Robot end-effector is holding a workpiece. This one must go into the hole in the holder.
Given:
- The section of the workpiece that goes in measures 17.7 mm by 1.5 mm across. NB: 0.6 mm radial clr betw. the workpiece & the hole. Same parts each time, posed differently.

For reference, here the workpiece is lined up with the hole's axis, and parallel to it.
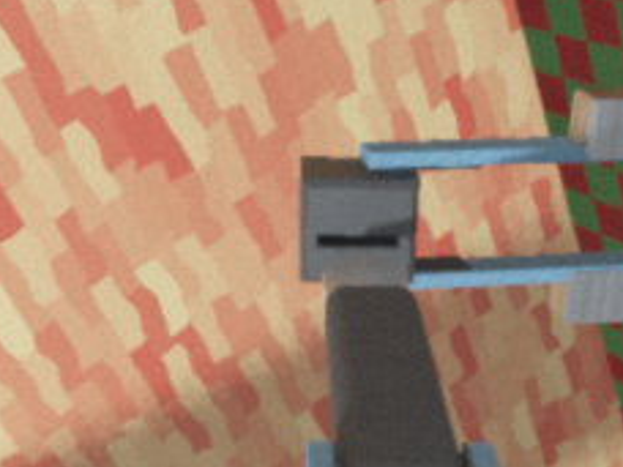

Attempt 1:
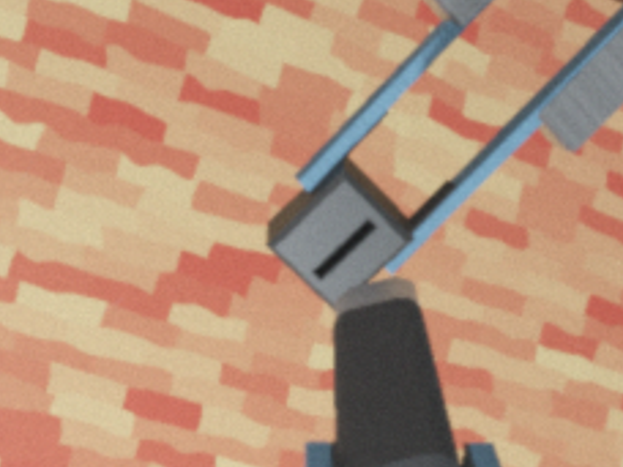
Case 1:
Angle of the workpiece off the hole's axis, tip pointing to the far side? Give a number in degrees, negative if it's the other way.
2
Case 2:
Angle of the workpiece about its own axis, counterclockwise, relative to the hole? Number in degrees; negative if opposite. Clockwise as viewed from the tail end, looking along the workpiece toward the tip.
-30
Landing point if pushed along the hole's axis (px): [367, 247]
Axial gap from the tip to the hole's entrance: 27.0 mm

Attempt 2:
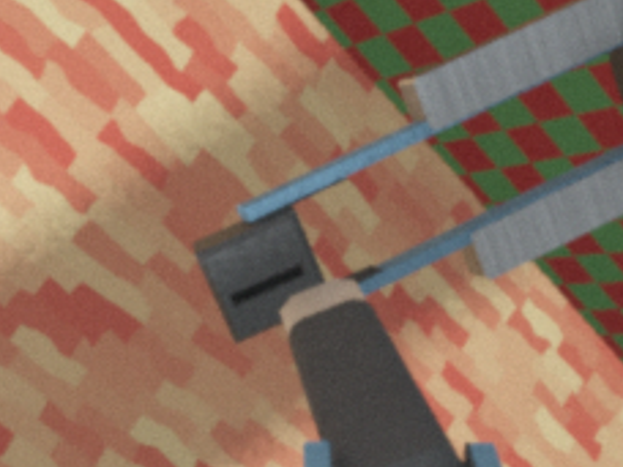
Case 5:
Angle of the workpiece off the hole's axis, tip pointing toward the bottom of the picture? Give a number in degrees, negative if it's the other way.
-6
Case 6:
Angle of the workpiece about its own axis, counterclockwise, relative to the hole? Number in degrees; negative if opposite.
-1
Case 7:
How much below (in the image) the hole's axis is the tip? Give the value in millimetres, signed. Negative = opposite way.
-4.2
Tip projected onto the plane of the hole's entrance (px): [300, 268]
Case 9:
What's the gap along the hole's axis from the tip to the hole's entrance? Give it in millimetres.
Unclear when looking along the axis: about 13 to 43 mm. A look from the side would settle it.

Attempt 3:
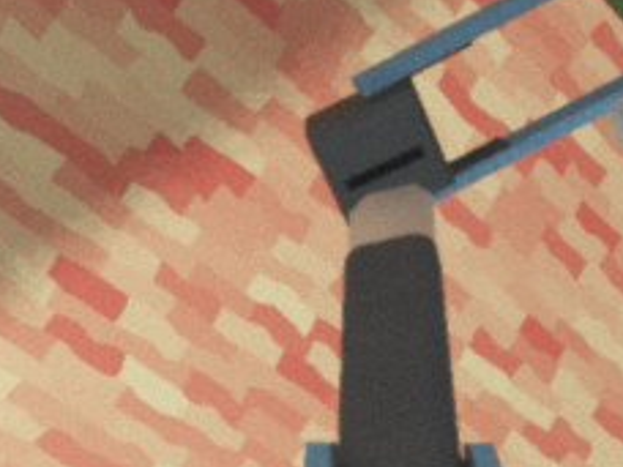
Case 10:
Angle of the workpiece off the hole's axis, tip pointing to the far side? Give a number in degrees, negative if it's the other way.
-8
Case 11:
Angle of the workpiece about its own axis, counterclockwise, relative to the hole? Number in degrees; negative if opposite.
-10
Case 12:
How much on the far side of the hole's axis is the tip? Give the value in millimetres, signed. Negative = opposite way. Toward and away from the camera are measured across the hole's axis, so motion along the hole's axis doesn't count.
-0.3
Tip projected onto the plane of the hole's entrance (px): [384, 168]
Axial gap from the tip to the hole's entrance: 18.6 mm

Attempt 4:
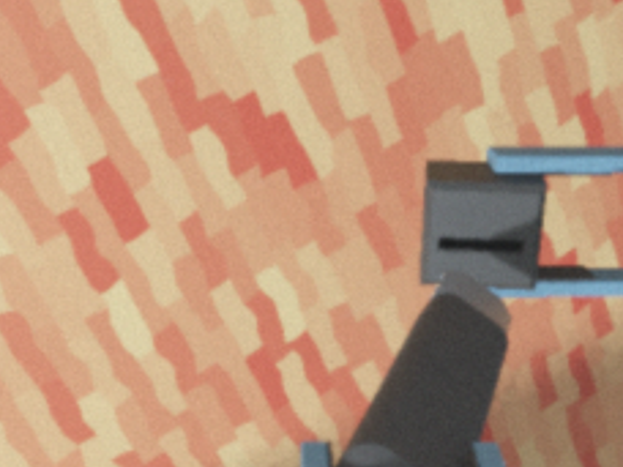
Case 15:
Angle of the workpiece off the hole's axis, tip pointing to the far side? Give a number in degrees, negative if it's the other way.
4
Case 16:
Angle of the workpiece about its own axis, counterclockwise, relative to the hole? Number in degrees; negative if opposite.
-31
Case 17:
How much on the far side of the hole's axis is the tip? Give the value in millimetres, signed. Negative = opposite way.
5.4
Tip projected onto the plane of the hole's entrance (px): [479, 269]
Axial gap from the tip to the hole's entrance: 12.0 mm

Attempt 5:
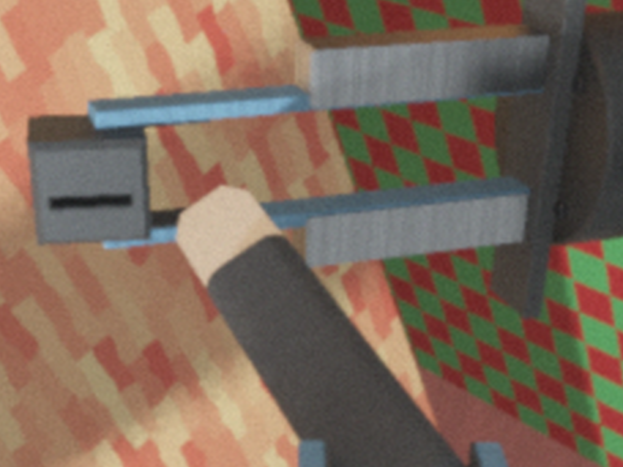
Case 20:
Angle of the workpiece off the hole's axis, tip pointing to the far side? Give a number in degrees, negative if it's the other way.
-6
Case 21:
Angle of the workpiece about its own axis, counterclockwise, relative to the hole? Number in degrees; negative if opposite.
31
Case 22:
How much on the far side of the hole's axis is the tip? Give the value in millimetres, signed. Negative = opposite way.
-7.9
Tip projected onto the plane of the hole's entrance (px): [188, 154]
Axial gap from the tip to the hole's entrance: 30.1 mm

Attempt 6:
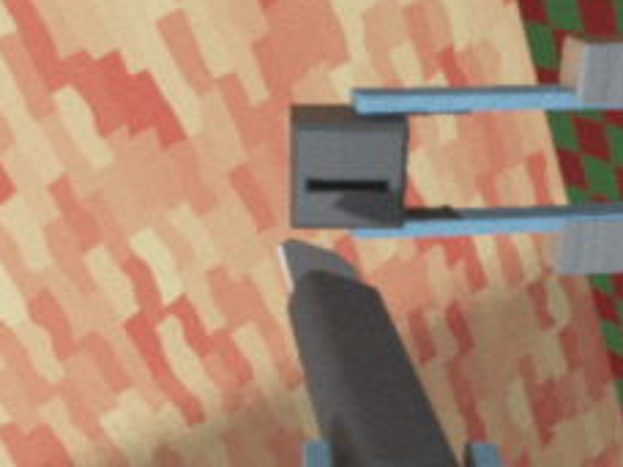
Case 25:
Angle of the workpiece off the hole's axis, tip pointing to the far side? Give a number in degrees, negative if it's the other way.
-3
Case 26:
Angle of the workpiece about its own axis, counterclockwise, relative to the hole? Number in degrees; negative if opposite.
-19
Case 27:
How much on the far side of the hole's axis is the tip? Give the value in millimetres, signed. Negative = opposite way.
7.4
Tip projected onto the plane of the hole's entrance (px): [311, 222]
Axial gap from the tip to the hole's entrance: 17.4 mm

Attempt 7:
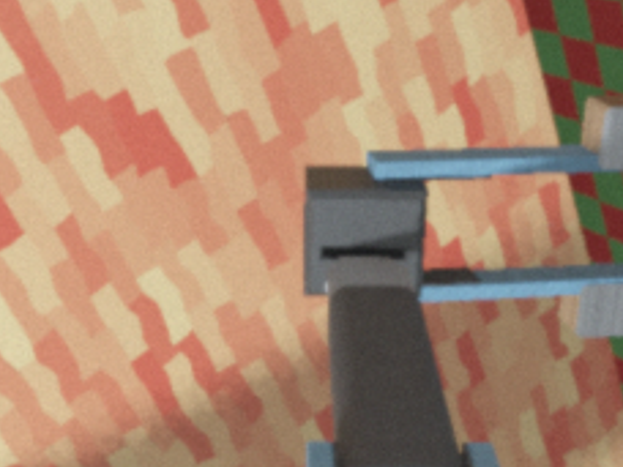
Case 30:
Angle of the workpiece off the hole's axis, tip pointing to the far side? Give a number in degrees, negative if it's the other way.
0
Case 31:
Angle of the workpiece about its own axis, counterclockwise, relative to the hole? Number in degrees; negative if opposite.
0
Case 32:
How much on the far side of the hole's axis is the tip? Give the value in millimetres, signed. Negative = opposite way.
0.0
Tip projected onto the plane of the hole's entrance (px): [364, 254]
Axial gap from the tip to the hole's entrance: 3.0 mm
